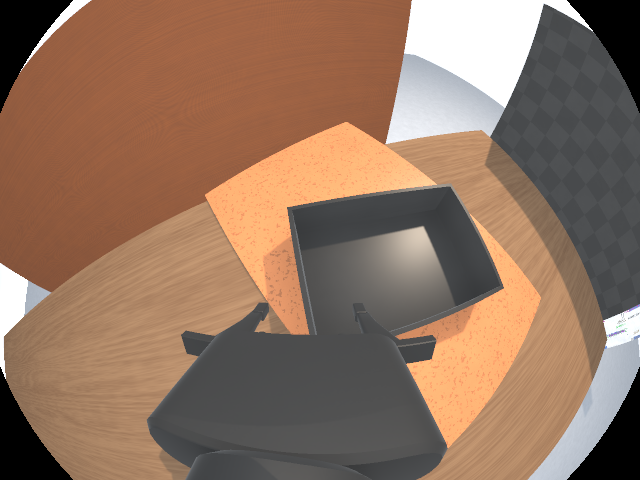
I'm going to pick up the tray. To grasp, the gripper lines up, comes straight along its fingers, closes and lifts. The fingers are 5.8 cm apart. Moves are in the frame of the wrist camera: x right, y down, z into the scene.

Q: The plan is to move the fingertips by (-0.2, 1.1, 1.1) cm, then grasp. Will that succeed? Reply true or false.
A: true

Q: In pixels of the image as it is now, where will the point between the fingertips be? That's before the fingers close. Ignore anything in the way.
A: (308, 317)

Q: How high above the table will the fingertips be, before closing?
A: 3.3 cm
